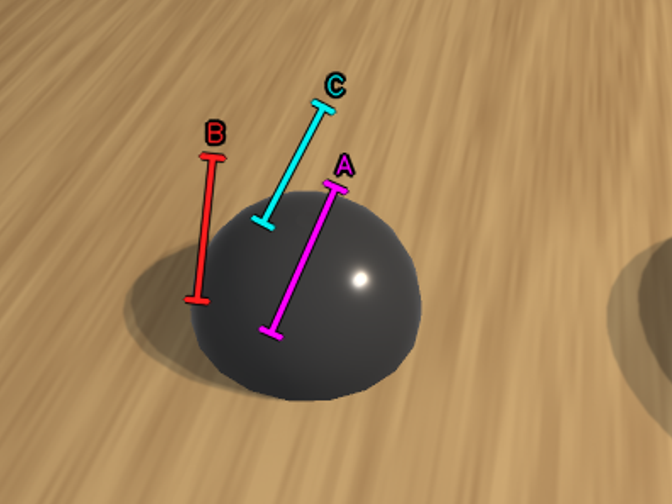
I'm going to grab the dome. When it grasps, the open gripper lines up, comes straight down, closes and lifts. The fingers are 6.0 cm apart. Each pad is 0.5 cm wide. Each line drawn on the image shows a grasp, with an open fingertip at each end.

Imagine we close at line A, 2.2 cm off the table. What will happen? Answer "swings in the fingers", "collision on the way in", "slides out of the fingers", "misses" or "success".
slides out of the fingers
